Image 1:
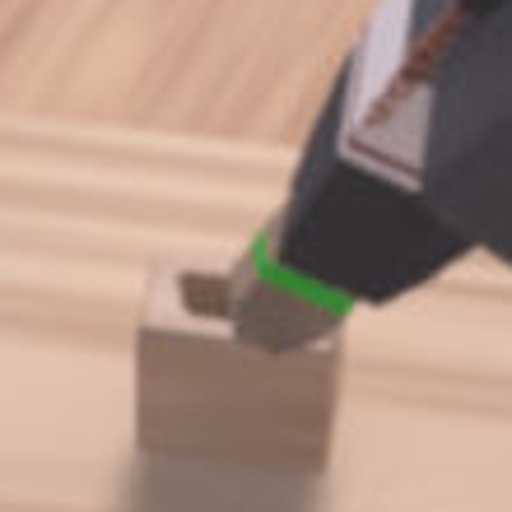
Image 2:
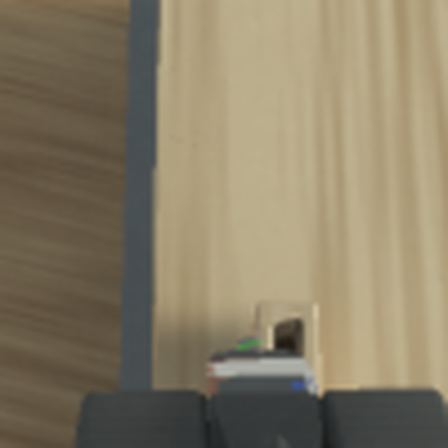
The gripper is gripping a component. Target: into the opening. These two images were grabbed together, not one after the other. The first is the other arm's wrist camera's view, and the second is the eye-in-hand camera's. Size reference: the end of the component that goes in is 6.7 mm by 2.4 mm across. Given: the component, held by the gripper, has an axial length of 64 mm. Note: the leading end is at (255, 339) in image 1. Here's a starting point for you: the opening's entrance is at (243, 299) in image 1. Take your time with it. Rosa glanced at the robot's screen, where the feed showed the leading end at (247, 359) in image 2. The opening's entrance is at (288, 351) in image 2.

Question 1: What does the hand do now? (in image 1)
Swing the component's back end 26° left and 5° to the far side, pivoting on its leading end. Move the component 1 mm left and 5 mm to the far side. Then push it straight in.
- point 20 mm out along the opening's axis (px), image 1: (253, 25)
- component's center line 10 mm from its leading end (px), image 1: (344, 232)
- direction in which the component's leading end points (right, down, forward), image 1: [-0.46, 0.59, 0.66]
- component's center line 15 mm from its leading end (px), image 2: (254, 397)
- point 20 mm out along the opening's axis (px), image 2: (309, 302)
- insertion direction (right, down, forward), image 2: [-0.02, 0.38, 0.92]
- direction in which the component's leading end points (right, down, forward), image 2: [0.01, -0.06, 1.00]
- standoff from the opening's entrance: 2 mm
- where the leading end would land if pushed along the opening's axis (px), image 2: (246, 362)
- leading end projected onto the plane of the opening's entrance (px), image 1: (254, 361)
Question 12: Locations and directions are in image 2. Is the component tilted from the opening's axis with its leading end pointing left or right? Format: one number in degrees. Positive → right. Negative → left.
1
